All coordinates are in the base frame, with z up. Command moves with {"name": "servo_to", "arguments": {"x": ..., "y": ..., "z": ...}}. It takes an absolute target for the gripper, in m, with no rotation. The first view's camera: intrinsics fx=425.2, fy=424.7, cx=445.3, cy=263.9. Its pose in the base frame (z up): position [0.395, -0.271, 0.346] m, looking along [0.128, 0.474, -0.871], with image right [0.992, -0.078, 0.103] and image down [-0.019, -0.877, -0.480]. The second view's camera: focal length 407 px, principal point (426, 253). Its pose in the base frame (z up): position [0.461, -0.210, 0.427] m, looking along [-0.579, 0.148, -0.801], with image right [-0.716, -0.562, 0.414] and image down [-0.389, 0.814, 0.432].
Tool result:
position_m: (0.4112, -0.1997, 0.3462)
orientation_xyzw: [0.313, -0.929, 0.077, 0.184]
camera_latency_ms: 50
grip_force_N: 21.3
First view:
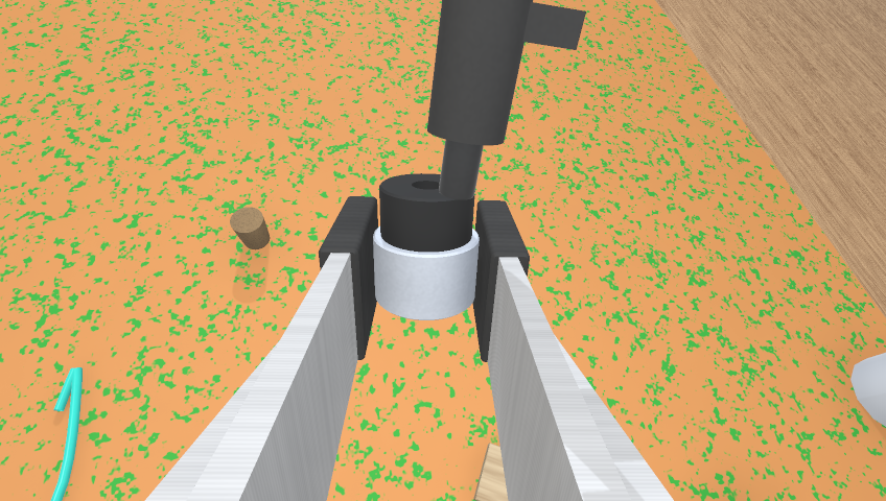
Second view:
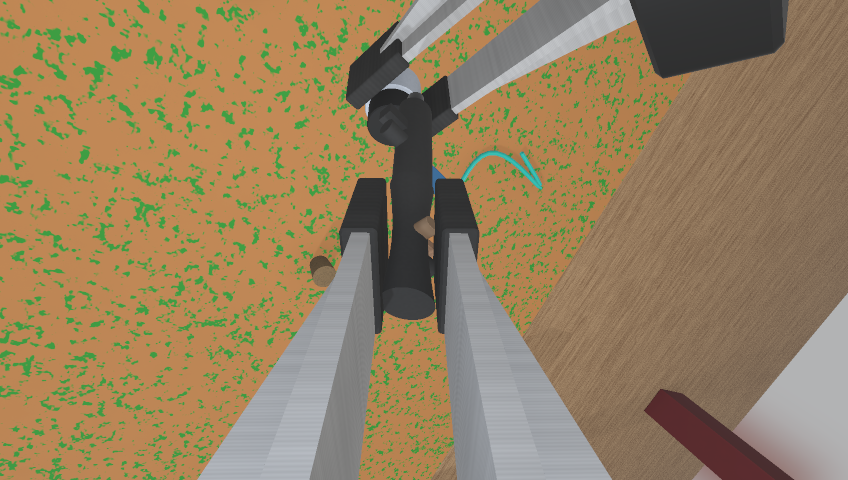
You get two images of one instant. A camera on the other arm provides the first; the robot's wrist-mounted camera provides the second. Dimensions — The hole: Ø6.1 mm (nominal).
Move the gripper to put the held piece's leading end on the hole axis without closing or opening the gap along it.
{"name": "servo_to", "arguments": {"x": 0.4081, "y": -0.1868, "z": 0.3371}}
